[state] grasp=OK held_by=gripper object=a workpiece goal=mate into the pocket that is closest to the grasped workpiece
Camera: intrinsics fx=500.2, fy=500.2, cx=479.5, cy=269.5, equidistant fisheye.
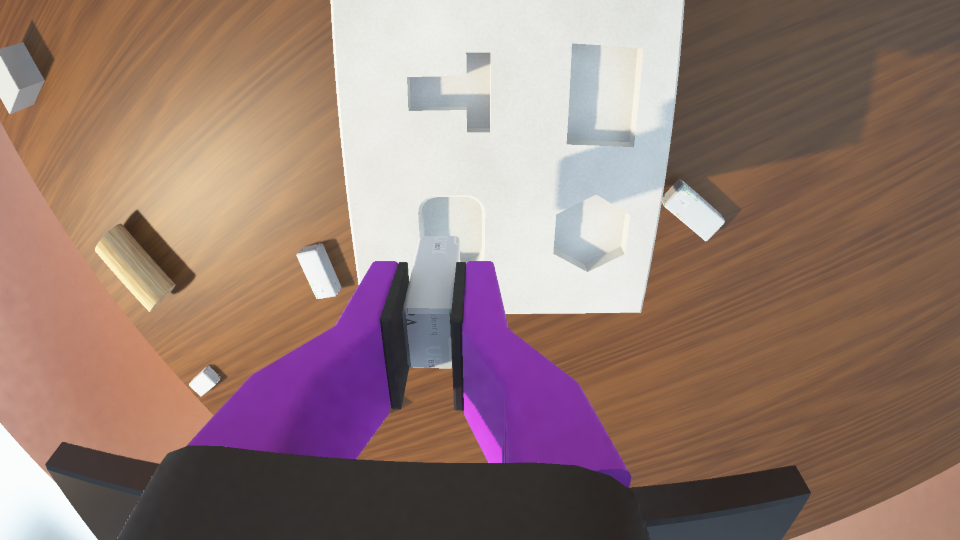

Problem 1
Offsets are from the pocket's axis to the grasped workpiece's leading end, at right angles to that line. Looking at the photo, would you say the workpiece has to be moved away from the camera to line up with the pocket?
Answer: Yes
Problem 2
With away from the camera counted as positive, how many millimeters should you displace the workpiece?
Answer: 2.0 mm
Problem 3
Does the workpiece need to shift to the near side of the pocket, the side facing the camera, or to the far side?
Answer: far
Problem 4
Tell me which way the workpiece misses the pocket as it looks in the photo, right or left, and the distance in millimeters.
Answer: Left, 2.3 millimeters
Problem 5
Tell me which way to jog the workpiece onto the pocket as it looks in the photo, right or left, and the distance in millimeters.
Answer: Right, 2.3 millimeters
